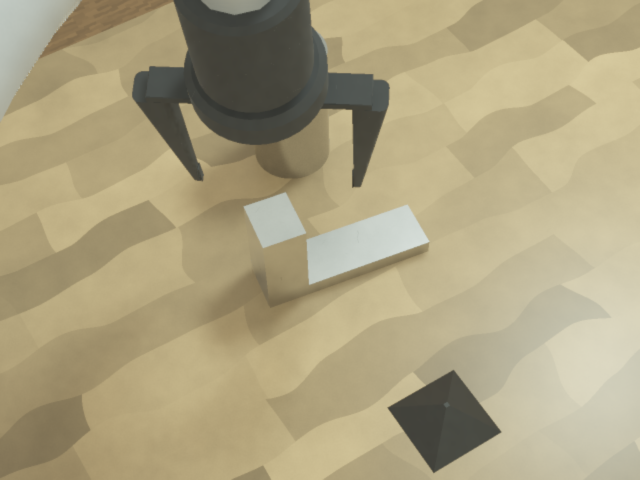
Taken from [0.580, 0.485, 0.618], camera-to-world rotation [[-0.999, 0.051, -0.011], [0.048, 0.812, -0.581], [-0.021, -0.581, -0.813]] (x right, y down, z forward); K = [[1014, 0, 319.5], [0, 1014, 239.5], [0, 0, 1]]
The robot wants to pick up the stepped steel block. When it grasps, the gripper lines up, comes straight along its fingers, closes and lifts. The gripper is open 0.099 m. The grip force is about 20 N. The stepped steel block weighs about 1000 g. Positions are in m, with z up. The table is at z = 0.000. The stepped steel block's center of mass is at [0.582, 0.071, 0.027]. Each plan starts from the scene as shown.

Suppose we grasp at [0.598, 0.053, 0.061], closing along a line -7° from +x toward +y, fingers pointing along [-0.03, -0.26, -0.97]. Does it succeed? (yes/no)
no

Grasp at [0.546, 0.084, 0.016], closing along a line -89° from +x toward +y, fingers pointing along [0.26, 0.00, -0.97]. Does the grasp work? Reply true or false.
false
